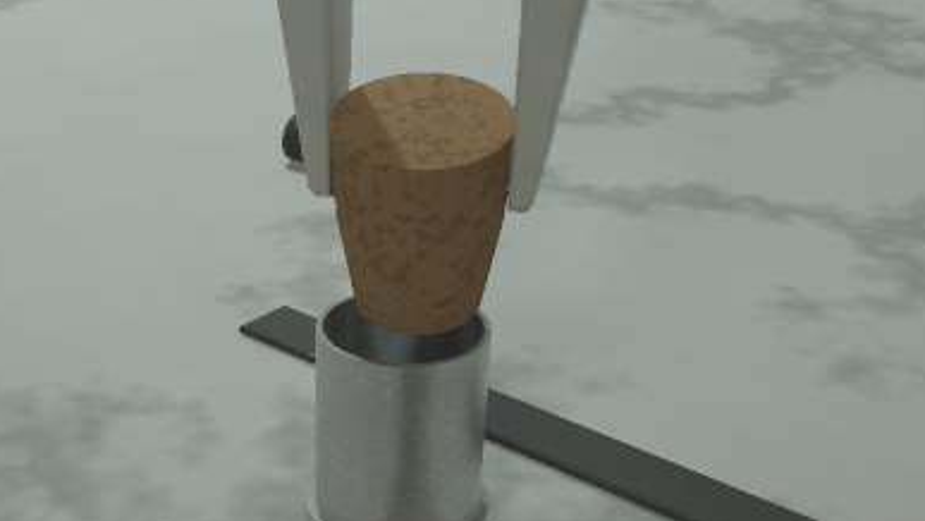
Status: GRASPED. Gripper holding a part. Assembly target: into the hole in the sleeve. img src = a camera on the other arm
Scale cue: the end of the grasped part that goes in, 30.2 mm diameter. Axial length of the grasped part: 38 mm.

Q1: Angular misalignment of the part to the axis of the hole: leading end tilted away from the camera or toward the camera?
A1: Away

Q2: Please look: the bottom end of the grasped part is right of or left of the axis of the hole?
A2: Right

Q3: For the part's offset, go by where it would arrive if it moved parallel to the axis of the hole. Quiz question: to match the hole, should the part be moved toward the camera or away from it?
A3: Toward it

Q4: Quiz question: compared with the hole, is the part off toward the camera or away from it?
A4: Away from it

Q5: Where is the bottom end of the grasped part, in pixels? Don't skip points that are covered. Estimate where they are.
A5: [418, 295]

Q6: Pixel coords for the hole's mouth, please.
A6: [403, 325]

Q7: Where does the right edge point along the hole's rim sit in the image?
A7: [484, 328]

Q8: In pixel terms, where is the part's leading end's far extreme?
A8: [419, 258]

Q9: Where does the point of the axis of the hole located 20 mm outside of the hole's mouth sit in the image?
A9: [406, 228]

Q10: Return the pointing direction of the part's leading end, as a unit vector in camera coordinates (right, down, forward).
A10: [0.08, 0.73, 0.68]

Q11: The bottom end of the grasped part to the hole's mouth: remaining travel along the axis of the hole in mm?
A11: 5 mm

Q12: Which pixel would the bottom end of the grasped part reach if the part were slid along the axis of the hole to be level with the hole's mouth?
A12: [416, 321]
